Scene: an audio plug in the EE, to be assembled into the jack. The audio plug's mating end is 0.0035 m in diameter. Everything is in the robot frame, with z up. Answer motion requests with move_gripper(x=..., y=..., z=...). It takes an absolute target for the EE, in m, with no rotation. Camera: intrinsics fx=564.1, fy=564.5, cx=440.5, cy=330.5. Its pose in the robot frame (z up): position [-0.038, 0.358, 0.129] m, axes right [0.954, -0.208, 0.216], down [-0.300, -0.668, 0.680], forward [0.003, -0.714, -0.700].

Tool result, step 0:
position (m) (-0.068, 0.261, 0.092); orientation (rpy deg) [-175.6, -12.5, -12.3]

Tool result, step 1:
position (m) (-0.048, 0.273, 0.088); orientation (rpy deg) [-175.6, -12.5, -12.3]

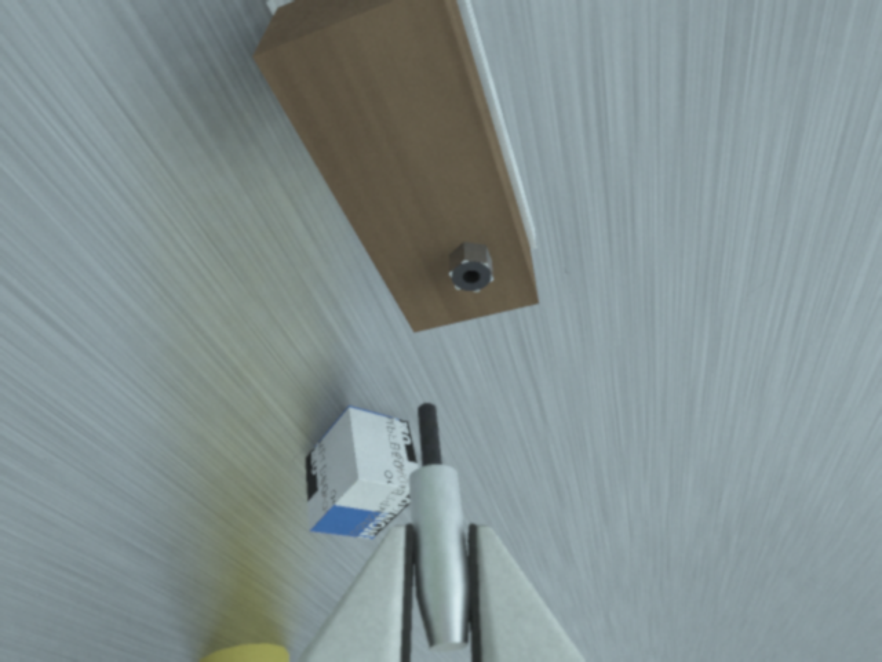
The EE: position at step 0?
(-0.068, 0.261, 0.092)
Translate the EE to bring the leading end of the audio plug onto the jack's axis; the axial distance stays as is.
move_gripper(x=-0.039, y=0.271, z=0.090)
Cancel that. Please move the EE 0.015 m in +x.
move_gripper(x=-0.033, y=0.273, z=0.088)
